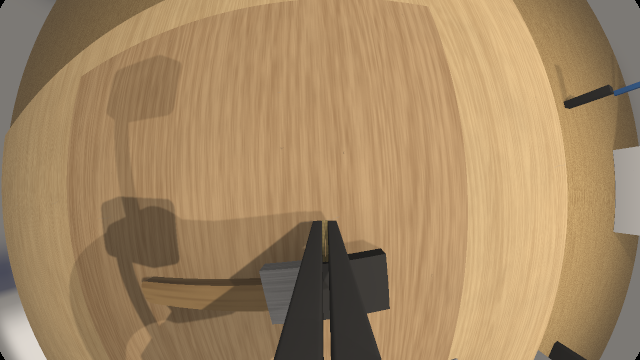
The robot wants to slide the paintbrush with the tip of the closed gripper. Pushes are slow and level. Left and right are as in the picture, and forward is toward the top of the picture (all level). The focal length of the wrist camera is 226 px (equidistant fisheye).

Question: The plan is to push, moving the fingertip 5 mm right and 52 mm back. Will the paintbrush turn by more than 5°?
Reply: Yes.

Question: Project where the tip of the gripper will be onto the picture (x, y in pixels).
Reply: (331, 306)

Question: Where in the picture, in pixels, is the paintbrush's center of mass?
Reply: (264, 294)

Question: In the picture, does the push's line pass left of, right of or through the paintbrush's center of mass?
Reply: Right of it

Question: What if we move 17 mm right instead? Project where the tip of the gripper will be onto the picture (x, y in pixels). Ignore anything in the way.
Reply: (355, 223)

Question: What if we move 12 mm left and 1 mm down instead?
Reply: (302, 223)

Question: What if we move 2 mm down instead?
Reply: (324, 223)

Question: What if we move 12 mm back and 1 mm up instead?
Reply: (324, 246)
